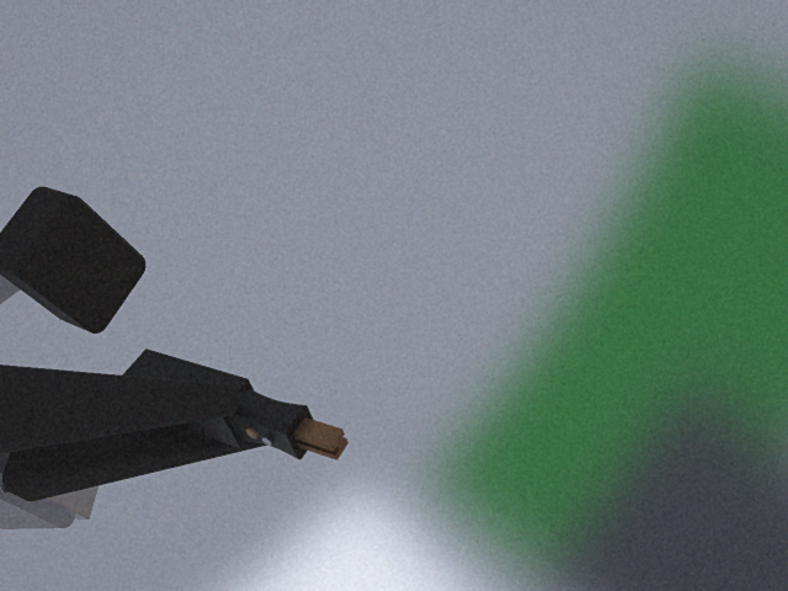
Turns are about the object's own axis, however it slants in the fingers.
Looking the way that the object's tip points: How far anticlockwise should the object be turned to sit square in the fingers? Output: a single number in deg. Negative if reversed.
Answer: -15
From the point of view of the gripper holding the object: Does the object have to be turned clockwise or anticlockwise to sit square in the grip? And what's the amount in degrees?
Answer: 15° clockwise
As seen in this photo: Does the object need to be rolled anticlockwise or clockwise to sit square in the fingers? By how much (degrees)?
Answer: 15° anticlockwise
